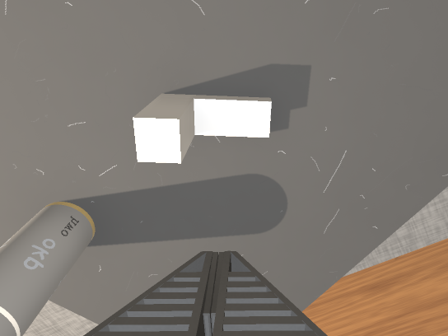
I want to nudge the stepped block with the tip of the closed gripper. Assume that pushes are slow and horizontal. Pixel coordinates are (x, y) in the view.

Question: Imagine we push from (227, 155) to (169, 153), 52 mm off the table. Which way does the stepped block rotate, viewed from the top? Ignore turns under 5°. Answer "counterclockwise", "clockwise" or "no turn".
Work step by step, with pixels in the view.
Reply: In the view, it goes mostly left.
The center of mass is at (189, 122). Projected to the push's height, it's at (182, 134).
The push's line passes below the center of mass.
Pushing left, below the center of mass, turns it clockwise.
Answer: clockwise
